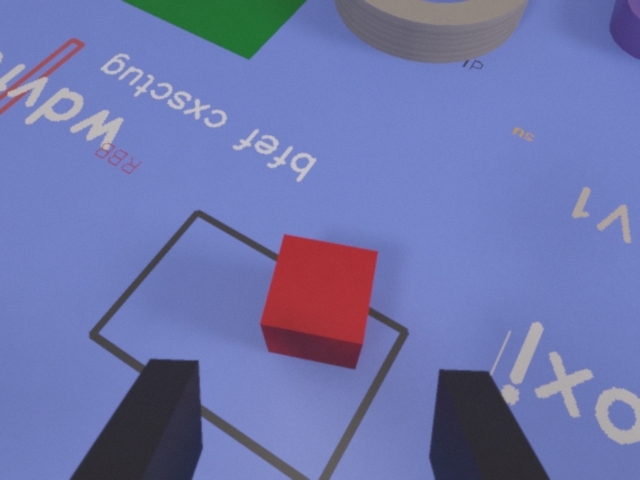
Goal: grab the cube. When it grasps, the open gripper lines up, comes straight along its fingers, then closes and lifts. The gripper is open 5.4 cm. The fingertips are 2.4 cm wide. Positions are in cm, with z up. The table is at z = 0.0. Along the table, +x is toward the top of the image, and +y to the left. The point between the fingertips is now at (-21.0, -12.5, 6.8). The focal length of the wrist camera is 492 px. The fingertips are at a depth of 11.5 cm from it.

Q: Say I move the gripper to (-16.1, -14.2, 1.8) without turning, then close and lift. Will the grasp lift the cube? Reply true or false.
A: false
